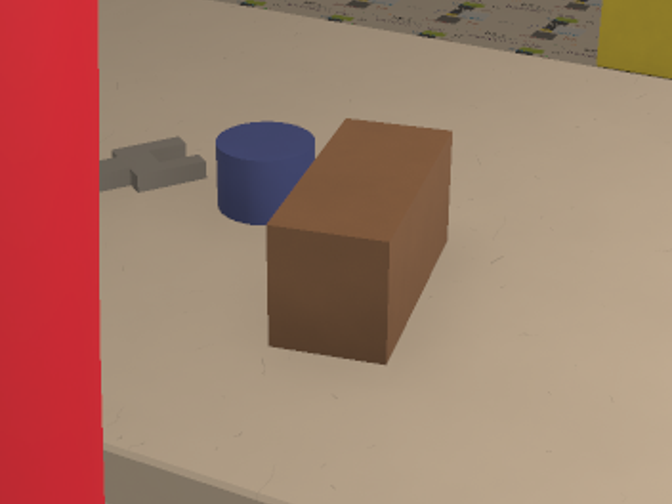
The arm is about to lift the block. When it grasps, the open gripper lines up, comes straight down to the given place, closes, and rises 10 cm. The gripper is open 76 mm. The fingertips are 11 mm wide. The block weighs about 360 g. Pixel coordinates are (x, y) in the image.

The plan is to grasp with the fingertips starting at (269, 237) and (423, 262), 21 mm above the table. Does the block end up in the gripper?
Yes
